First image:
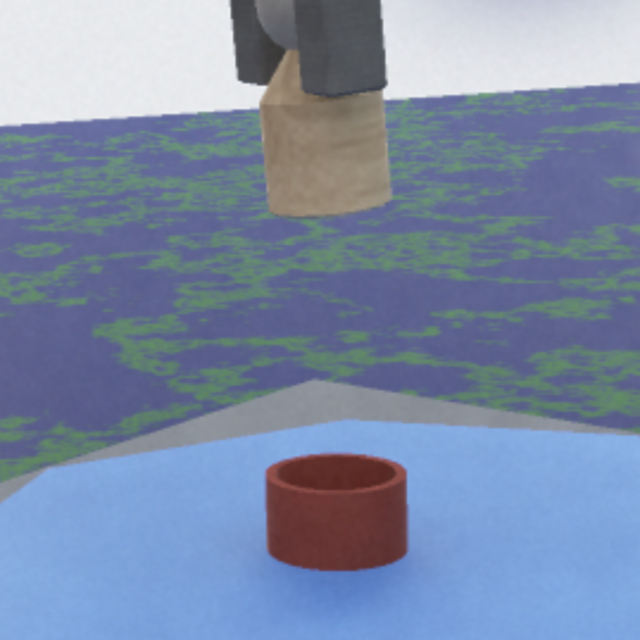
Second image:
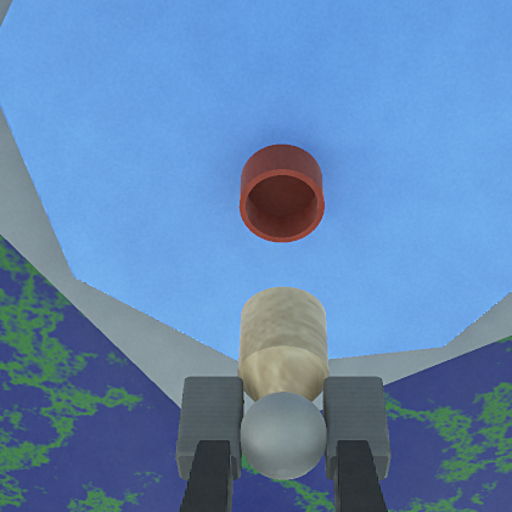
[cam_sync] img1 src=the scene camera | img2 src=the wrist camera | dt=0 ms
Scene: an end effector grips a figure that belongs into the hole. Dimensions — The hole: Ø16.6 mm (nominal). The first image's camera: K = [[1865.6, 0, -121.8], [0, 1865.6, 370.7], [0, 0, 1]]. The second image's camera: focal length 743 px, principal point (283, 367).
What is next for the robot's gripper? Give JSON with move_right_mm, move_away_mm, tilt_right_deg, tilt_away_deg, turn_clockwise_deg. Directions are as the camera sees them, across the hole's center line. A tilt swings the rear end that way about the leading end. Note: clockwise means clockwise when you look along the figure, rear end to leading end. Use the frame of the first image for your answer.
{"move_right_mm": 0.0, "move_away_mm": 0.0, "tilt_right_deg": 4, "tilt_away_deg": 1, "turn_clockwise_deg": 0}
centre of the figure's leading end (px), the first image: (330, 207)
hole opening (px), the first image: (335, 472)
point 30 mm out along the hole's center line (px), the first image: (331, 263)
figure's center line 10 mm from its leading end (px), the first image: (323, 134)
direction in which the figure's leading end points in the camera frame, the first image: [0.14, 0.96, 0.23]
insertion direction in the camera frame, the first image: [0.08, 0.97, 0.23]
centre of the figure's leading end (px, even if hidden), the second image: (283, 316)
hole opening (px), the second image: (281, 207)
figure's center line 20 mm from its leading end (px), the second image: (283, 397)
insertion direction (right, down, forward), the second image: [-0.01, -0.71, 0.71]
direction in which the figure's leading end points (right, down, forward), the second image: [0.00, -0.75, 0.66]
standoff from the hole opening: 37.9 mm
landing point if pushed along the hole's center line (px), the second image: (281, 207)
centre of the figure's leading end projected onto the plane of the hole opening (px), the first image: (335, 472)

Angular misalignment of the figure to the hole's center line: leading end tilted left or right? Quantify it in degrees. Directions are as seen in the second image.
1° right

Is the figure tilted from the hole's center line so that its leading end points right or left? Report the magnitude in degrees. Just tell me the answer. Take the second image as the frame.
1° right
